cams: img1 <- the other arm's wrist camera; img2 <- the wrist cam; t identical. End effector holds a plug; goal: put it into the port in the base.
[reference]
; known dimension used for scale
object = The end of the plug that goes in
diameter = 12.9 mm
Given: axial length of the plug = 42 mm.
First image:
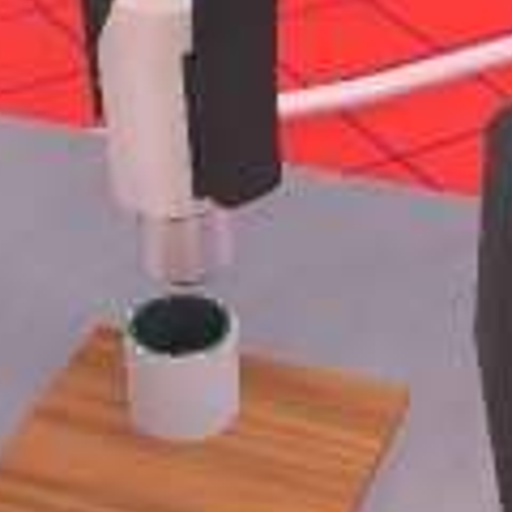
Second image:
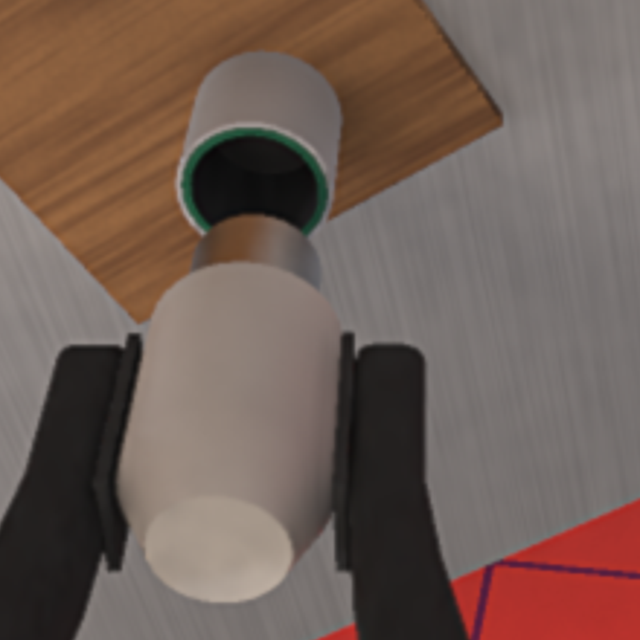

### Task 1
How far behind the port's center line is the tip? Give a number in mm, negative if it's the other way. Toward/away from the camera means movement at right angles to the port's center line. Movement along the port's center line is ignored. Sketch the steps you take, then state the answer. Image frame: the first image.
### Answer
The first image: tip at x=188, y=267, port at x=179, y=325
The second image: tip at x=258, y=259, port at x=254, y=190
Let g be the gap along the axis, d the offset away from the first image's camera, and s the offset to the right in the first image
s ≈ 1.8 mm
In the first image it looks 8.1 mm out along the axis: 0.81 g + 0.59 d = 8.1
In the second image it looks 1.6 mm across the axis (right is positive): 0.94 d - 0.33 s = 1.6
Solving: g = 8.3 mm, d = 2.3 mm
Answer: 2.3

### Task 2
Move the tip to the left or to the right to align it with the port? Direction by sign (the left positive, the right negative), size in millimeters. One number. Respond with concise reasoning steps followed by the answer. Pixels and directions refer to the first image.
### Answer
Tip at x=188, y=267, port at x=179, y=325
Gap along the axis ≈ 8.4 mm
Pushed straight in, it lands at x=191, y=315
Its miss has a component of 12.4 px to the right
Scale that way ≈ 6.98 px/mm
Offset = 12.4 / 6.98 = 1.8 mm
Answer: 1.8
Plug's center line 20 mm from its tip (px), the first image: x=176, y=144
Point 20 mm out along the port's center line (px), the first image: x=171, y=207
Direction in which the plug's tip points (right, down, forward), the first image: [0.03, 0.82, 0.58]
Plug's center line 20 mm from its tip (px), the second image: x=241, y=382
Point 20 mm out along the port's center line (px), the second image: x=233, y=306
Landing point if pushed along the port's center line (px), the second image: x=265, y=213
